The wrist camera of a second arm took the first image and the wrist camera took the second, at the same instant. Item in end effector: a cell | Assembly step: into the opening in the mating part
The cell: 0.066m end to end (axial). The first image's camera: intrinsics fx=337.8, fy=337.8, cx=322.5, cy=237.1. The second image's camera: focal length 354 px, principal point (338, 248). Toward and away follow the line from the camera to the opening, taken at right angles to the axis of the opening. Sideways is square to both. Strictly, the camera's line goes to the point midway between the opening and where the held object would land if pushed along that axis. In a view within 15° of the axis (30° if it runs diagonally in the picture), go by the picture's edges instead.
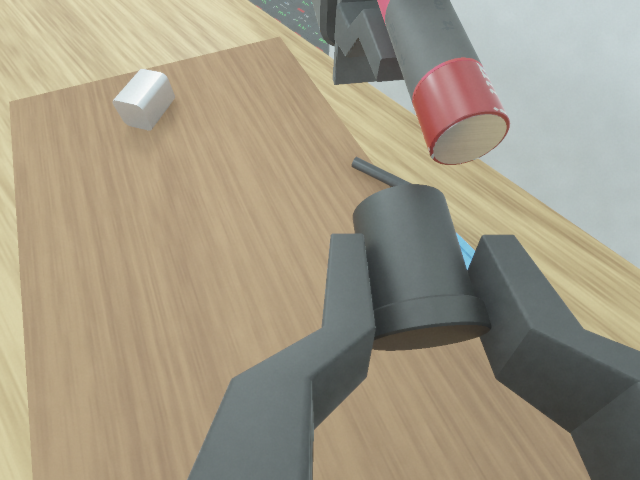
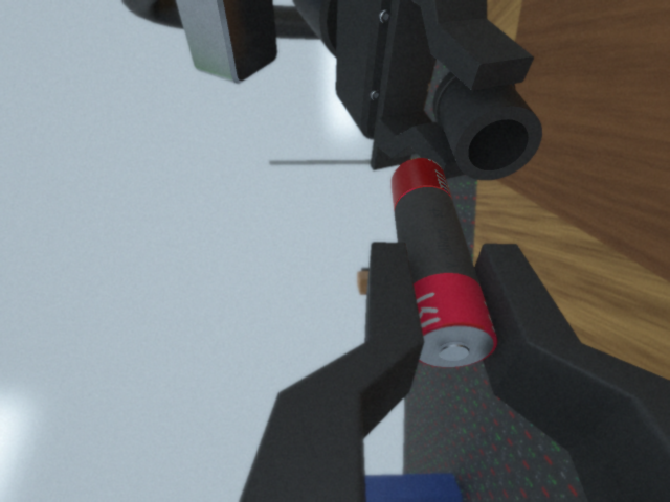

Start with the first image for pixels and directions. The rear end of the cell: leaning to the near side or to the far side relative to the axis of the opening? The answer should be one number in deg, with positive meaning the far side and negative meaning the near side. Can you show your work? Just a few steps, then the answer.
Tip at (468, 141)
50 mm back along its center line: (416, 14)
If it were straight, that would be at (422, 18)
The difference has a component of 6.7 px to the near side
At about 3.13 px/mm, that's 6.7 / 3.13 = 2.1 mm
Its rear end leans asin(2.1 / 50) = 2° that way, so its tip points to the far side
Answer: -2
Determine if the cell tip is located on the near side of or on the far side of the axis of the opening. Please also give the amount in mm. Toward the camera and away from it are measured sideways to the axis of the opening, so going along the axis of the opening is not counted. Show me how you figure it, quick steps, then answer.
The first image: tip at (468, 141), opening at (398, 211)
The second image: tip at (417, 180), opening at (497, 146)
Let g be the gap along the axis, d the offset away from the first image's camera, and s the offset to the right in the first image
s ≈ 21.6 mm
In the first image it looks 12.5 mm out along the axis: 0.87 g - 0.49 d + 0.06 s = 12.5
In the second image it looks -3.6 mm out along the axis: 0.6 g + 0.73 d + 0.32 s = -3.6
Solving: g = 3.3 mm, d = -17.1 mm
Answer: 17.1 mm to the near side
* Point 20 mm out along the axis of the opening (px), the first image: (386, 159)
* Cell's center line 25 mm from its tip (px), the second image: (427, 227)
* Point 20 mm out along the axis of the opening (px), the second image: (517, 182)
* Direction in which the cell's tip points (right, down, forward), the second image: [0.04, -0.69, 0.72]
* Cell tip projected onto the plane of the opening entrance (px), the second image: (415, 175)
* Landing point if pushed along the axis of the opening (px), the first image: (472, 151)
